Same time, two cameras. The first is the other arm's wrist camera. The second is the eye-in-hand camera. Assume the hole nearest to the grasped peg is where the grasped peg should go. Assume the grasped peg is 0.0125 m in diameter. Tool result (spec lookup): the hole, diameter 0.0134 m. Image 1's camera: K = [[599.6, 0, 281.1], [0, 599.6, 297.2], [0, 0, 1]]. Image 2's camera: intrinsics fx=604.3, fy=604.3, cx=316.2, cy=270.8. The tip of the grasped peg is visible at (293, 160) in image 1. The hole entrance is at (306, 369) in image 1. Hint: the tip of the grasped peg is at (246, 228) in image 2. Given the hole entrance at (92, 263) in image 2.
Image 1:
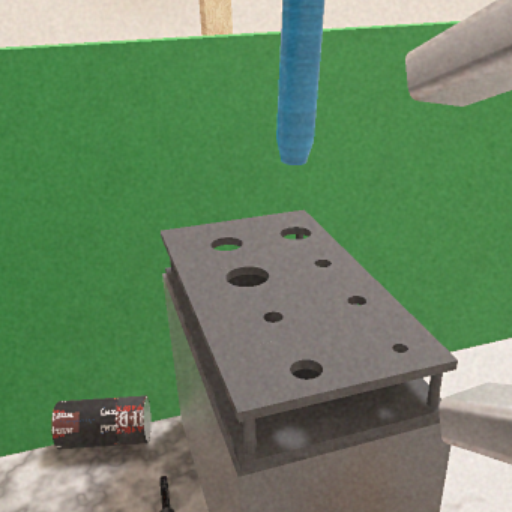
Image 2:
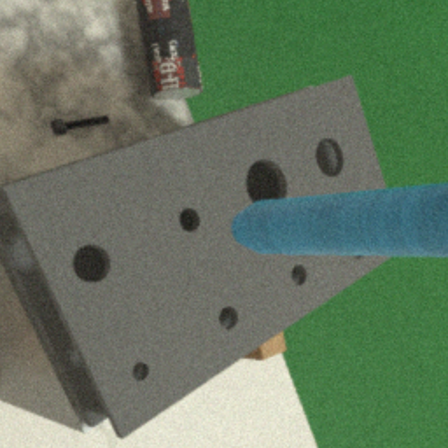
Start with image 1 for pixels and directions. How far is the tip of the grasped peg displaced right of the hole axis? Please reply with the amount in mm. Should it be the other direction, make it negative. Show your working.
Tip at (293, 160), hole at (306, 369)
Gap along the axis ≈ 86.0 mm
Pushed straight in, it lands at (294, 365)
Its miss has a component of 11.5 px left
Scale that way ≈ 2.45 px/mm
Offset = 11.5 / 2.45 = 4.7 mm
Answer: -4.7

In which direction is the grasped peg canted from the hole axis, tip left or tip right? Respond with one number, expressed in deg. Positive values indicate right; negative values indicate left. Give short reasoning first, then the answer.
Tip at (293, 160)
30 mm back along its center line: (299, 68)
If it were straight, that would be at (293, 67)
The difference has a component of 6.3 px right
At about 3.2 px/mm, that's 6.3 / 3.2 = 2.0 mm
Its tail end leans asin(2.0 / 30) = 4° that way, so its tip points left
Answer: -4

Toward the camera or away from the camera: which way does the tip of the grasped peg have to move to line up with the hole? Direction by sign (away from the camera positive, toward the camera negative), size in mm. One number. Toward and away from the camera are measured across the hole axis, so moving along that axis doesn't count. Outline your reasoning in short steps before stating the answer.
Image 1: tip at (293, 160), hole at (306, 369)
Image 2: tip at (246, 228), hole at (92, 263)
Let g be the gap along the axis, d the offset away from image 1's camera, and s the offset to the right in image 1
s ≈ -4.7 mm
In image 1 it looks 70.2 mm out along the axis: 0.8 g + 0.6 d + 0.01 s = 70.2
In image 2 it looks 36.3 mm out along the axis: 0.39 g + 0.92 d - 0.05 s = 36.3
Solving: g = 85.6 mm, d = 2.9 mm
Answer: -2.9

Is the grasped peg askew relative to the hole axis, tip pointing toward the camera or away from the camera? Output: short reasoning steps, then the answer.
If it were straight, the grasped peg would be seen about 73° from end-on
It's seen about 70° from end-on
Its tail end leans 73 - 70 = 3° toward the camera, so its tip points away from the camera
Answer: away

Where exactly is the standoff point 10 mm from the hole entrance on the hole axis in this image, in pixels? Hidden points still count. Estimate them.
(306, 349)

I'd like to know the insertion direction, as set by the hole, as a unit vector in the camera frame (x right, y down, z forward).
[0.02, 0.86, 0.50]

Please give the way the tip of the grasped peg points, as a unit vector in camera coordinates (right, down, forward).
[-0.05, 0.83, 0.55]

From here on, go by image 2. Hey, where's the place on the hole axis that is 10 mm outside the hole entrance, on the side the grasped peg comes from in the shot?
(104, 262)

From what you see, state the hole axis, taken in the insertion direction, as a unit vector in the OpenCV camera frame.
[-0.69, 0.04, 0.73]

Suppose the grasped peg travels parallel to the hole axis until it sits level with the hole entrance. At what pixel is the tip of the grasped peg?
(98, 249)

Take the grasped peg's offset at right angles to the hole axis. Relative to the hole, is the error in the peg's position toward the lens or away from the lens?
Away from the lens

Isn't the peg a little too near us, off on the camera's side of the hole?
No
